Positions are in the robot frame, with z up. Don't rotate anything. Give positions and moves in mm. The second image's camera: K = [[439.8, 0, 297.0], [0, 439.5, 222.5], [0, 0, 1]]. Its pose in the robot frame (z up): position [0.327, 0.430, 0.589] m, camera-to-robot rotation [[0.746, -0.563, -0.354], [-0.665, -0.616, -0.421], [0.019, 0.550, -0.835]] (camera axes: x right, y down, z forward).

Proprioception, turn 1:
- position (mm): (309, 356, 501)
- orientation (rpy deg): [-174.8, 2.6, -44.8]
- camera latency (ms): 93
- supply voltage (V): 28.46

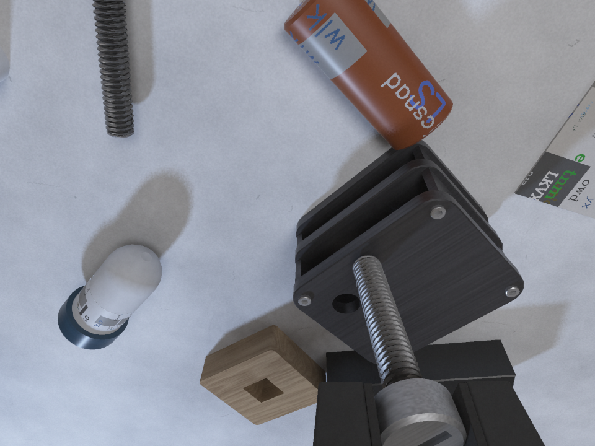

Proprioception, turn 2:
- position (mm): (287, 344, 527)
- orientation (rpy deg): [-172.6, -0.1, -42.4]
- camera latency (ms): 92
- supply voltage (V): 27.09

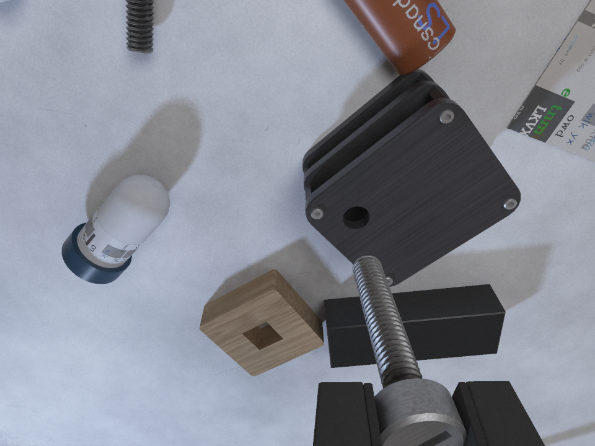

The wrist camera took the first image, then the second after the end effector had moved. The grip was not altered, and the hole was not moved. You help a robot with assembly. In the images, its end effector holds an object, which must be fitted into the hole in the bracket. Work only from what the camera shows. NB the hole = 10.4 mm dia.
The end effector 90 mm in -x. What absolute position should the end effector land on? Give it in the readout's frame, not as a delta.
(197, 344, 527)
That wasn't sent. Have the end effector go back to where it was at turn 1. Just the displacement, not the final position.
(22, 12, -26)
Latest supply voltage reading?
27.09 V
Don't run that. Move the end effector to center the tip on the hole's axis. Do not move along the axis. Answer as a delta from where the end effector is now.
(1, 2, 0)
